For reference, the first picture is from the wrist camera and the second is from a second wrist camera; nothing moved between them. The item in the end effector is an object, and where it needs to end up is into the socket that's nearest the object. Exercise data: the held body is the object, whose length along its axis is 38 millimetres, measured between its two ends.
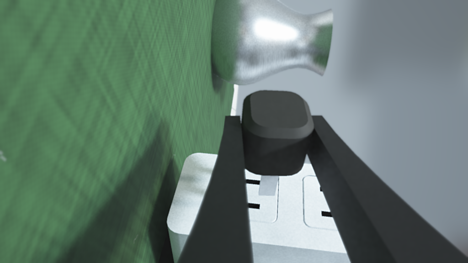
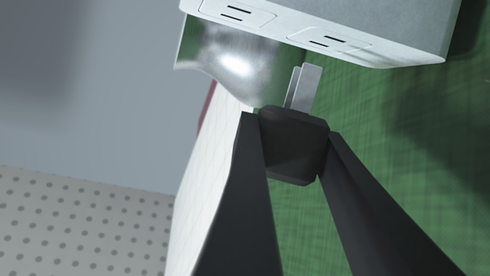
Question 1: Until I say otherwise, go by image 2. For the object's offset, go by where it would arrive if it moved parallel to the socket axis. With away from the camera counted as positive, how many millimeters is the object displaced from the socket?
-3.2 mm

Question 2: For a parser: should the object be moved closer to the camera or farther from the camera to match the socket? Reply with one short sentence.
It should be moved farther from the camera.

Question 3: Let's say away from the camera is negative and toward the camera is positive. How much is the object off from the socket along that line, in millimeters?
+3.2 mm

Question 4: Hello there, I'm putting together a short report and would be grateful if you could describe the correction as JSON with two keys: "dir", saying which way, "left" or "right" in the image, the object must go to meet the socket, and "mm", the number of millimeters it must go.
{"dir": "right", "mm": 3.9}

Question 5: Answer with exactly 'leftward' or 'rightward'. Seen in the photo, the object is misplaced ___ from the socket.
leftward

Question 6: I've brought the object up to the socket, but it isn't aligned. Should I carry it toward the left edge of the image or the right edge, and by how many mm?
The right edge, 3.9 mm

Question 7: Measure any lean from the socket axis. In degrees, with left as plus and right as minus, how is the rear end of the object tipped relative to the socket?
+2°

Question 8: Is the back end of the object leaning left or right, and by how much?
Left, 2°
